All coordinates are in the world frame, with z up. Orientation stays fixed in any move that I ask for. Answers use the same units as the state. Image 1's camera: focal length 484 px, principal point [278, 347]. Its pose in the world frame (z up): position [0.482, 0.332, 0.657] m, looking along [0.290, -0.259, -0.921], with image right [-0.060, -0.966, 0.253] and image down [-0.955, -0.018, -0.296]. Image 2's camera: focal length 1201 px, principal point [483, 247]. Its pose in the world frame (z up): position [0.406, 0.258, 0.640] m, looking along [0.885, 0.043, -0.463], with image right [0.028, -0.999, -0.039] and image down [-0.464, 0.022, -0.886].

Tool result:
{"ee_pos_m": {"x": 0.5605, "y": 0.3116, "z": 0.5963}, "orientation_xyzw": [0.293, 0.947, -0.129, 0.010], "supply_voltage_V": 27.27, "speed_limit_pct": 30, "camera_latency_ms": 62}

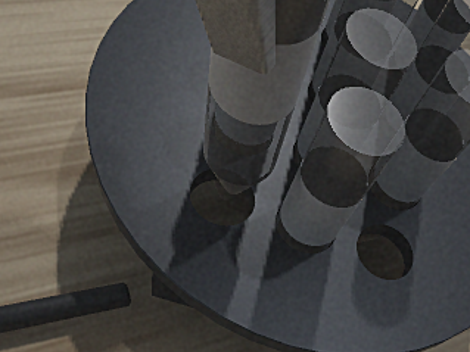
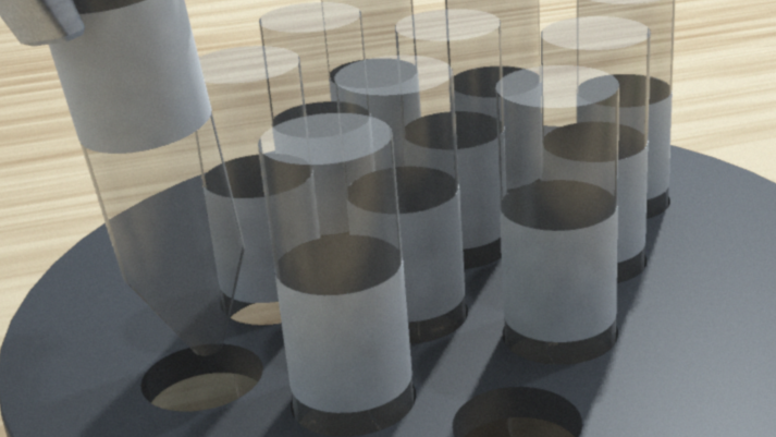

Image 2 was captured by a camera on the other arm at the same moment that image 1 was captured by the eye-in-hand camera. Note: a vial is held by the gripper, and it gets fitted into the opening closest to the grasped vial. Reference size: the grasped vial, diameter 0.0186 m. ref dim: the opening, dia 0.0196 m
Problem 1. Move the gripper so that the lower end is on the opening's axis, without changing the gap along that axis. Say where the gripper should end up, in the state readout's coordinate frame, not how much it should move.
{"x": 0.5613, "y": 0.3137, "z": 0.5963}
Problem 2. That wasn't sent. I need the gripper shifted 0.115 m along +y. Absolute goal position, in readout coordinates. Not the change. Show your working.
Now at {"x": 0.5605, "y": 0.3116, "z": 0.5963}
Move by {"x": 0.0000, "y": 0.1150, "z": 0.0000}
x: 0.5605 + 0.0000 = 0.5605
y: 0.3116 + 0.1150 = 0.4266
z: 0.5963 + 0.0000 = 0.5963
=> {"x": 0.5605, "y": 0.4266, "z": 0.5963}
